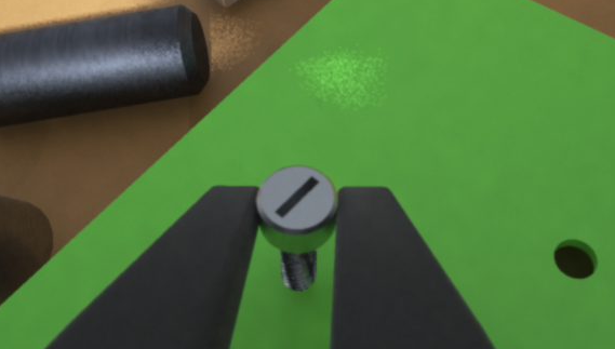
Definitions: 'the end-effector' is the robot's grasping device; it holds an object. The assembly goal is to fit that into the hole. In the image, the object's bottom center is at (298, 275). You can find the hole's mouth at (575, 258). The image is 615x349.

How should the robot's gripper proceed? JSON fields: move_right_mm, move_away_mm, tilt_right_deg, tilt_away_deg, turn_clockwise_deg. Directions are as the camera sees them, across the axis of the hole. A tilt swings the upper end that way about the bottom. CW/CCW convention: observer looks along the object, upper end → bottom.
{"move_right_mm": 38.1, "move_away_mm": 8.2, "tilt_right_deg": -7, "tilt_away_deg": -5, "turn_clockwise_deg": 0}
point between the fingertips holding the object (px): (300, 198)
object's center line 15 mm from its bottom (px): (297, 222)
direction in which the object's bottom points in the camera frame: [-0.03, 0.64, 0.76]
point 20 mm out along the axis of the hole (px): (610, 192)
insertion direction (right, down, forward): [0.10, 0.58, 0.81]
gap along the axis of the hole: 2.1 mm
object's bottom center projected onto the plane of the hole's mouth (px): (301, 281)
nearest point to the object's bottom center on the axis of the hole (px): (578, 252)
